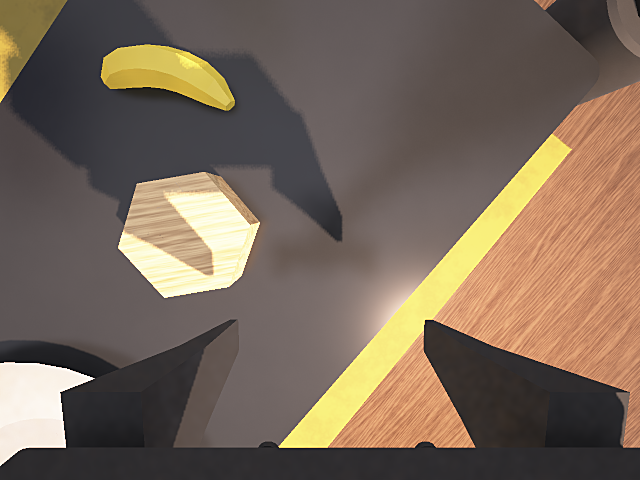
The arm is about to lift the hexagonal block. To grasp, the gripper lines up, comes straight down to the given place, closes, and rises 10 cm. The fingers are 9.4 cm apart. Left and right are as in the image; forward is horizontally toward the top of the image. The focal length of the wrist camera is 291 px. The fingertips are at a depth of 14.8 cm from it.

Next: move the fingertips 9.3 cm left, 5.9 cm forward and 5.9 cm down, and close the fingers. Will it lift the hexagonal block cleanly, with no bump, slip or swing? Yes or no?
Yes

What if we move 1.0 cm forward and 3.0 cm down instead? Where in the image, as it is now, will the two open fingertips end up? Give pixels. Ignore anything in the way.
[250, 298] and [406, 298]

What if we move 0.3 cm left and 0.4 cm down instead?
[235, 331] and [415, 331]
